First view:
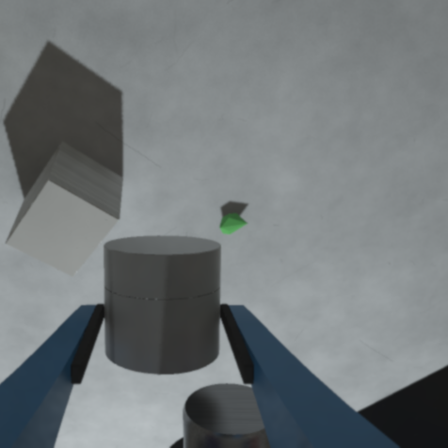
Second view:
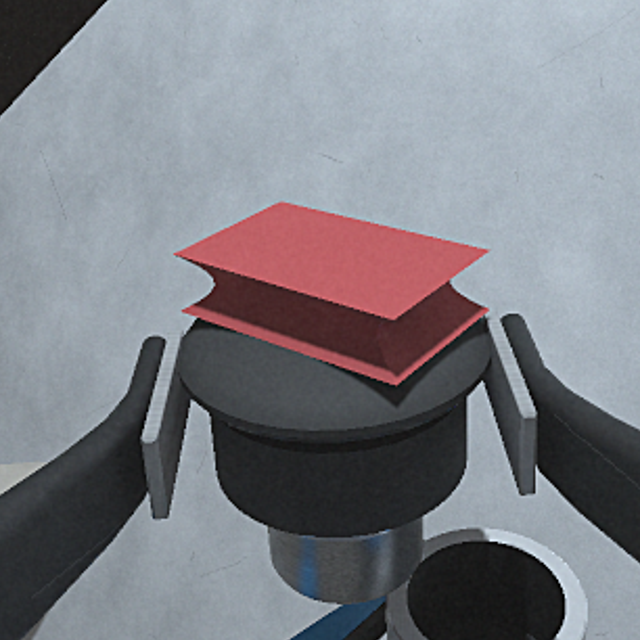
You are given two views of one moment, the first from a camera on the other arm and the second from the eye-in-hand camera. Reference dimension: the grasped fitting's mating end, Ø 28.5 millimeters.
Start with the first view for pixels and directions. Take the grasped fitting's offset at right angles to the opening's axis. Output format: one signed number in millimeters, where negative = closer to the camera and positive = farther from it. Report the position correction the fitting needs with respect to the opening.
13.8
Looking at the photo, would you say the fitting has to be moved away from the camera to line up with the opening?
Yes
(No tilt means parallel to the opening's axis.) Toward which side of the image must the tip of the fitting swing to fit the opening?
Right
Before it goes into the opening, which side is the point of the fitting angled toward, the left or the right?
It's angled toward the left.
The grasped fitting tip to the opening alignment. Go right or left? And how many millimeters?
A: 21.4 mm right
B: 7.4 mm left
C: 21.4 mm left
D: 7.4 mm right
C
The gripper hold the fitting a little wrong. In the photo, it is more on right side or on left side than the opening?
Right side
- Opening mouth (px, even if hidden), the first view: (162, 349)
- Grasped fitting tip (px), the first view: (230, 406)
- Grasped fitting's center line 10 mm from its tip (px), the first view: (230, 437)
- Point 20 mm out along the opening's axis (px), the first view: (161, 407)
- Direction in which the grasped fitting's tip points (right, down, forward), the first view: [-0.03, -0.99, -0.15]
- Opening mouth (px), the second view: (485, 597)
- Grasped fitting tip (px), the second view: (347, 550)
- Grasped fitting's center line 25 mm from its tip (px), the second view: (340, 435)
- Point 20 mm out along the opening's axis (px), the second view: (486, 514)
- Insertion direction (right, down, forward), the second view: [0.05, 0.91, 0.41]
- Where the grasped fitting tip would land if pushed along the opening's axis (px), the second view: (349, 595)
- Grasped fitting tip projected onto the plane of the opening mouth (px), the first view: (230, 370)
